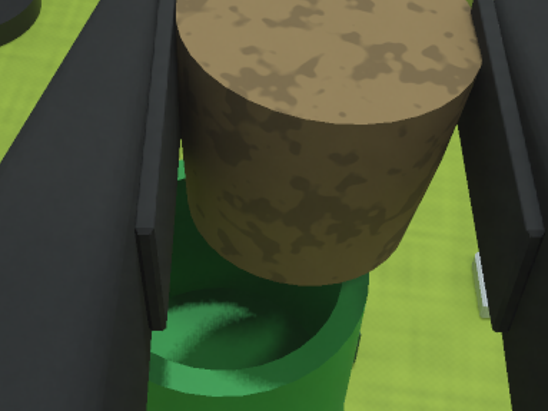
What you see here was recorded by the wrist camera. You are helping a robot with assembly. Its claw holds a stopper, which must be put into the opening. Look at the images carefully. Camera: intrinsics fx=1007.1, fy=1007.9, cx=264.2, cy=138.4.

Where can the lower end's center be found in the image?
(298, 197)

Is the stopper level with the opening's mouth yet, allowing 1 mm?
no

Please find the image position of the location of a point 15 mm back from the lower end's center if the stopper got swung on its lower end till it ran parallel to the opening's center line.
(308, 107)

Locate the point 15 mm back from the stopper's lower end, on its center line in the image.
(315, 103)

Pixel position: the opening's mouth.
(222, 263)

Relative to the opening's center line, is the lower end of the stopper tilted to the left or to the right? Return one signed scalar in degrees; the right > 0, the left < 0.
-2.6

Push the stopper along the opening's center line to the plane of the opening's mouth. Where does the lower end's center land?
(291, 253)

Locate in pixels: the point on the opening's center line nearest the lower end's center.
(224, 207)

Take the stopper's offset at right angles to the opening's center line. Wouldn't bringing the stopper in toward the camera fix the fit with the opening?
Yes

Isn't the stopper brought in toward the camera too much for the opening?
No

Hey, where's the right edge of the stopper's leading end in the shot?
(407, 209)
